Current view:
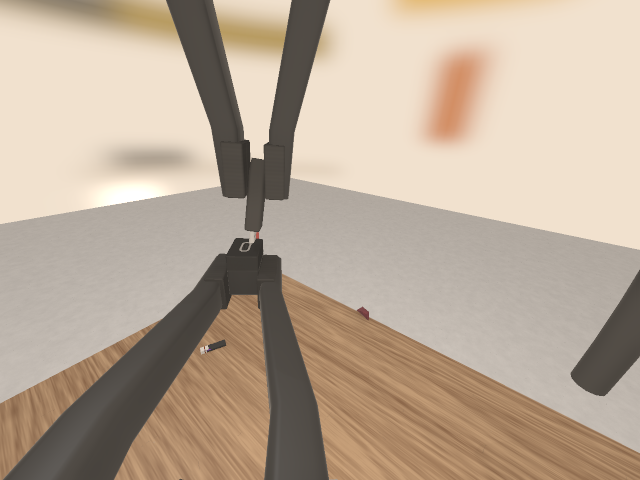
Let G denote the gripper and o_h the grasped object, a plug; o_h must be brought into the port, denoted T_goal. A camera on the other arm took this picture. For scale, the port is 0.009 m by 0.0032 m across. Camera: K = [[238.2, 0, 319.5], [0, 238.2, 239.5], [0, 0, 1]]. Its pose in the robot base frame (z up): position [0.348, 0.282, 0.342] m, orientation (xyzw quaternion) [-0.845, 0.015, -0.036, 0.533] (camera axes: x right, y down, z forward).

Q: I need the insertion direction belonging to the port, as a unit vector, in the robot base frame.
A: [-0.03, 0.00, -1.00]

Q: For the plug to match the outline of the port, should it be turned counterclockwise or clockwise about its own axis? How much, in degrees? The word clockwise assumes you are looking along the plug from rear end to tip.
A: Unclear from this view: probably between 16° clockwise and 13° counterclockwise. I'd look again from closer, or from another side.

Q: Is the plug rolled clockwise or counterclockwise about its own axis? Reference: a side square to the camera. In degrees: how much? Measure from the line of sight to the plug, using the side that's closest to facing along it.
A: Can't tell exactly from this view: probably between 31° clockwise and 2° clockwise. A closer look or another angle would help.

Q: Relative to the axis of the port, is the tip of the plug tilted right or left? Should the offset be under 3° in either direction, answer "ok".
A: left

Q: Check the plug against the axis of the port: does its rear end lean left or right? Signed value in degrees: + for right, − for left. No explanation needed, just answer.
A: 8

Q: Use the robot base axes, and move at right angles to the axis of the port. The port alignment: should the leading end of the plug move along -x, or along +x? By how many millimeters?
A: -x, 3.7 mm

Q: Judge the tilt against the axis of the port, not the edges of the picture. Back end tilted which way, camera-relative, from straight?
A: Away from the camera.

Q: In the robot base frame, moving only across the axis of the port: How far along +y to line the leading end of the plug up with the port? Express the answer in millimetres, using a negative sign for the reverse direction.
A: -0.1

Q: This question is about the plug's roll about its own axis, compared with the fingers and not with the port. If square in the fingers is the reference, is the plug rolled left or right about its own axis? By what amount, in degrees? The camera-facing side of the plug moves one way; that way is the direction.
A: Hard to tell from this view: probably between 13° left and 16° right. I'd look again from closer, or from another side.

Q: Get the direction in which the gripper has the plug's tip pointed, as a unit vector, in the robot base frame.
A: [-0.13, -0.13, -0.98]

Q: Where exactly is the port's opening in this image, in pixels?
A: (245, 246)

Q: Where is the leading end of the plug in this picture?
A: (252, 240)

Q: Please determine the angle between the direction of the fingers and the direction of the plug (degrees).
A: 10°

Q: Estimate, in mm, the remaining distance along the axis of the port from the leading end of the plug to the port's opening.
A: 3.6 mm

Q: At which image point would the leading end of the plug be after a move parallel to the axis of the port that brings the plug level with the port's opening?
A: (252, 246)
